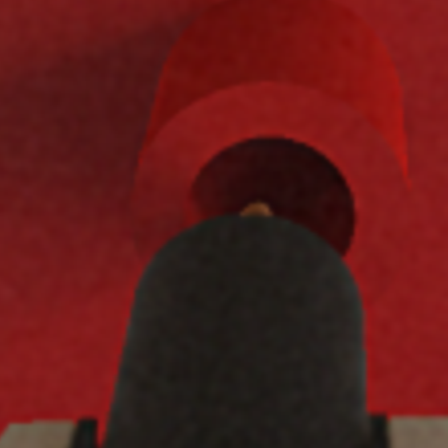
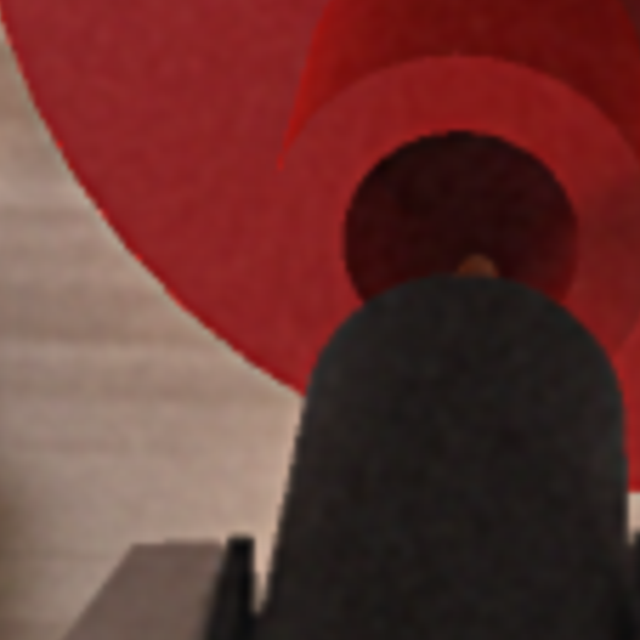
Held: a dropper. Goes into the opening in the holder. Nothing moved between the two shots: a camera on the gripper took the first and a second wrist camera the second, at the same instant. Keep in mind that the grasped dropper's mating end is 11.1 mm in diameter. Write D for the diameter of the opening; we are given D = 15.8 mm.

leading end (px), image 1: x=257, y=213
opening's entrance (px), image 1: x=270, y=217
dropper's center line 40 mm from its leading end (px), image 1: x=240, y=408
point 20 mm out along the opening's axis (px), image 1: x=263, y=304
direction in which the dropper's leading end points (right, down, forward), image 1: [0.01, -0.45, 0.90]
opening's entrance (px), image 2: x=461, y=244
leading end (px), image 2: x=477, y=271
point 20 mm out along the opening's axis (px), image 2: x=449, y=364
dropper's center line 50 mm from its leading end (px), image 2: x=445, y=635
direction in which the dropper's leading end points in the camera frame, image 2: [0.01, -0.45, 0.90]
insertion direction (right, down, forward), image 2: [0.01, -0.45, 0.89]
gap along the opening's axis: 2 mm
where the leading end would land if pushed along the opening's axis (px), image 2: x=478, y=260
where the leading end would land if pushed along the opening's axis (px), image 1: x=258, y=206
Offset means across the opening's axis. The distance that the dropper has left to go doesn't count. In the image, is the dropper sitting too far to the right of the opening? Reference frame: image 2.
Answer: Yes
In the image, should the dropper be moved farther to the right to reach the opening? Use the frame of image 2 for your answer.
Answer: No
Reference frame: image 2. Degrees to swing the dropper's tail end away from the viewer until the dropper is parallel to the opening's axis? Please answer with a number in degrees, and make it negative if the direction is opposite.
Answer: 0
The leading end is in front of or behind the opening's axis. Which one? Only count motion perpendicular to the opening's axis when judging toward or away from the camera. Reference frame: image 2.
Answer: behind
